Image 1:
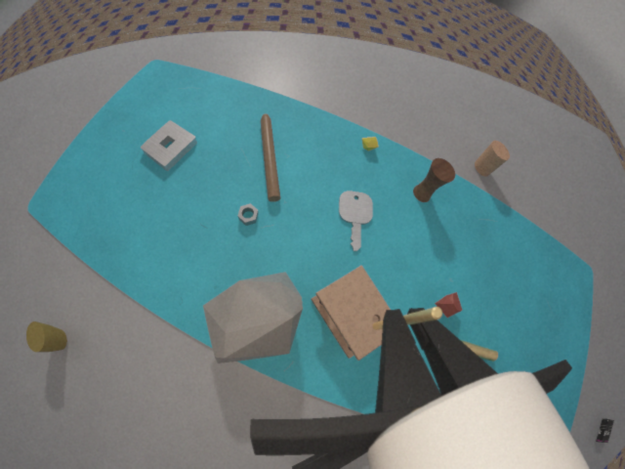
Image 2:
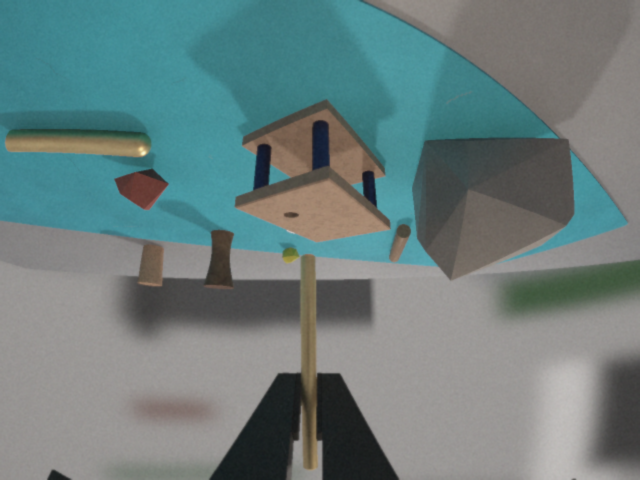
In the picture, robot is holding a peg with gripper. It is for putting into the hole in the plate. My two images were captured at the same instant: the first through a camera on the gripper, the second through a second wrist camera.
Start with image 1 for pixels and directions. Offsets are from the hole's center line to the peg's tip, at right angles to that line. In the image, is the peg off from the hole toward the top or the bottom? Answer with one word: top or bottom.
bottom
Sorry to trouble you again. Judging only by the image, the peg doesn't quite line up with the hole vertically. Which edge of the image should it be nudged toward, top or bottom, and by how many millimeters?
Top, 4.0 mm
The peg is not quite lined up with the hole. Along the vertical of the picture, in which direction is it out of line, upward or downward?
Downward
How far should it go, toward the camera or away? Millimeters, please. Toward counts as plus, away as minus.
-6.4 mm
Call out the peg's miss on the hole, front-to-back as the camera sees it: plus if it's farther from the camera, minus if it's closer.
-6.4 mm
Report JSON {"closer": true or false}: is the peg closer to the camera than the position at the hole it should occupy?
{"closer": true}
